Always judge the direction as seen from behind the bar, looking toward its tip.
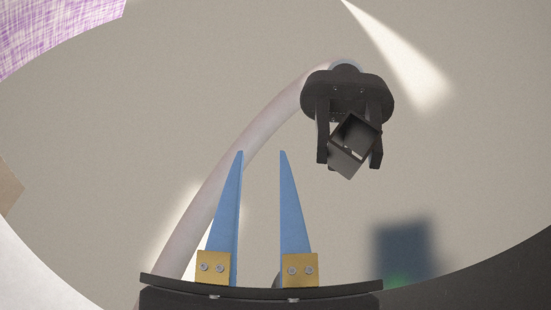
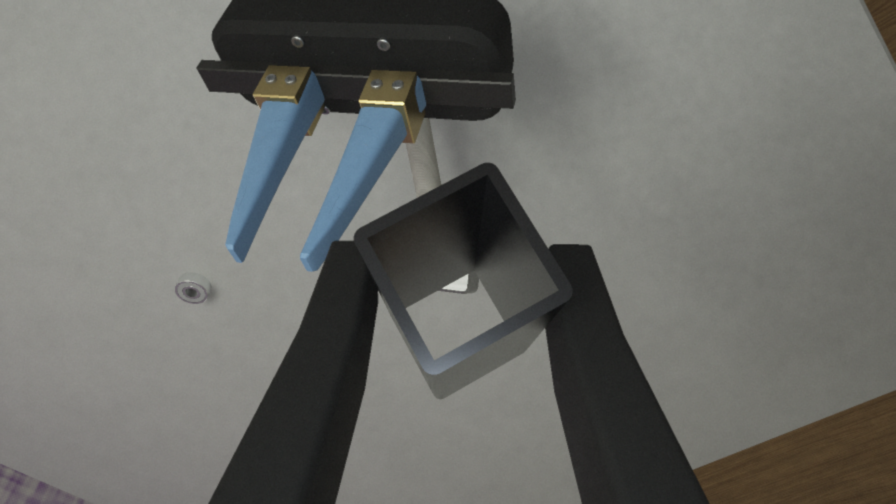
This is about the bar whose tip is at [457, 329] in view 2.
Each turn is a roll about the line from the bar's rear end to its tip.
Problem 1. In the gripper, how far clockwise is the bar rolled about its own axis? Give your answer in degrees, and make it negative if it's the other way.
-30
